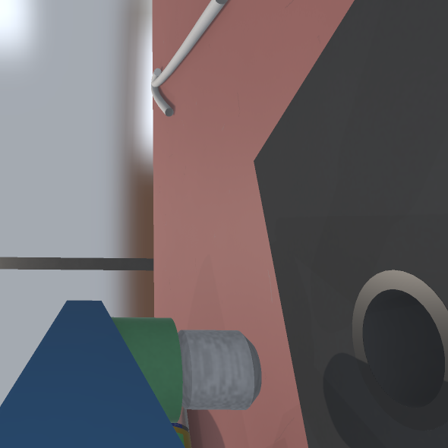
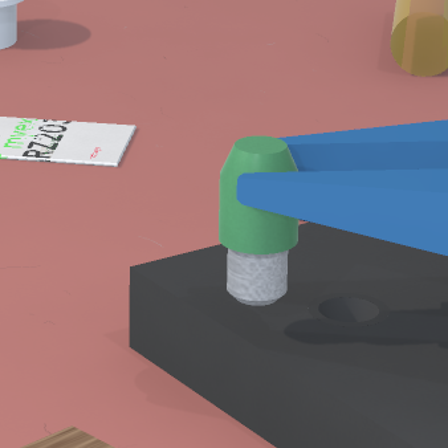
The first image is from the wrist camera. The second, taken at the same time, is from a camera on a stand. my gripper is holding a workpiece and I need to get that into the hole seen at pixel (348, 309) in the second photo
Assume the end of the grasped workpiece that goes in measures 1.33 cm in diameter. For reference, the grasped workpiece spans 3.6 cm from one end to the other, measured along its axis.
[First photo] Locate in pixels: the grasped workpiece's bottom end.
(251, 369)

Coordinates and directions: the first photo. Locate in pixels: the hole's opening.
(398, 346)

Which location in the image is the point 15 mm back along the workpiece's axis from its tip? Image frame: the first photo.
(166, 368)

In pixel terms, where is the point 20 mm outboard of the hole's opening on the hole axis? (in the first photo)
(235, 344)

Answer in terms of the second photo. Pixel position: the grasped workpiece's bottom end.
(256, 296)

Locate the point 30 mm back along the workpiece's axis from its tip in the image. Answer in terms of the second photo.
(260, 170)

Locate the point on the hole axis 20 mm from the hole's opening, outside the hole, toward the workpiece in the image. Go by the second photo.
(352, 228)

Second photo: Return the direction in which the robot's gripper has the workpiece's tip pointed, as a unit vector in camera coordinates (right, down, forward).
[0.00, 0.95, 0.32]

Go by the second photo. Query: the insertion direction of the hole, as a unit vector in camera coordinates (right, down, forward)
[0.00, 0.95, 0.32]

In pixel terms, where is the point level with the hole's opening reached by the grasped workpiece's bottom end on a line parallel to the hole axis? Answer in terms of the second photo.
(255, 334)

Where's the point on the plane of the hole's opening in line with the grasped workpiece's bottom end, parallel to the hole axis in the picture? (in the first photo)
(302, 369)

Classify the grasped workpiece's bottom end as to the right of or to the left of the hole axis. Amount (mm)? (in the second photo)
left, 20.7 mm

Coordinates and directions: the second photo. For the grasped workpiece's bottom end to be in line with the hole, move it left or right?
right

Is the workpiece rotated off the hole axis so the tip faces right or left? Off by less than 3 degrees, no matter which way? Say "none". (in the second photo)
none

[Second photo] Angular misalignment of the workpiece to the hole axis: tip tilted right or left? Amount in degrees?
0 degrees

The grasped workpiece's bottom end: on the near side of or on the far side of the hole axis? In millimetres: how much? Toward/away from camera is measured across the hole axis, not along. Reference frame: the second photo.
near side, 15.5 mm

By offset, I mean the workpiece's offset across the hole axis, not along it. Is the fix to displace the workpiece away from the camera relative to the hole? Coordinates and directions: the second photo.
Yes
